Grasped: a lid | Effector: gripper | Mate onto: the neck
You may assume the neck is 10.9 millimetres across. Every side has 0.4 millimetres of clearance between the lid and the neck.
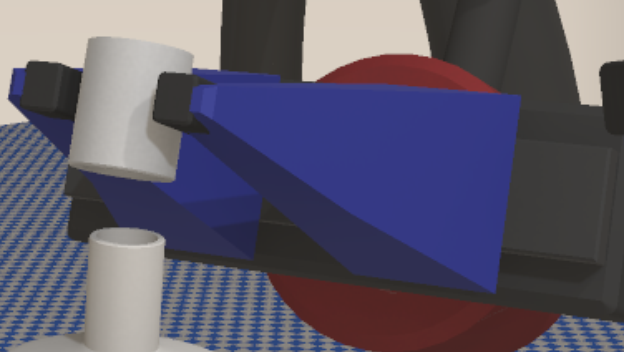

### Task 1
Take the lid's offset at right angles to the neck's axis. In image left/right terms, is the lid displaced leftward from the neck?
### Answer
Yes
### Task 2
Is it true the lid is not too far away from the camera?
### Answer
No
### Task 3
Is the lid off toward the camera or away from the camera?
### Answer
away from the camera
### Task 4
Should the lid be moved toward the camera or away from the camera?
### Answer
toward the camera
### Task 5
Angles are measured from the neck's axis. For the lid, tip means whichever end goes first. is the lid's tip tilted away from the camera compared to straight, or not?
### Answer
no
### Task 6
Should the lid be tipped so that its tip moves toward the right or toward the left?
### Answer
Its tip should move toward the right.
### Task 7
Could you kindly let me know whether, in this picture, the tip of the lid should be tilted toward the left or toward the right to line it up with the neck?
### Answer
The tip should be tilted toward the right.
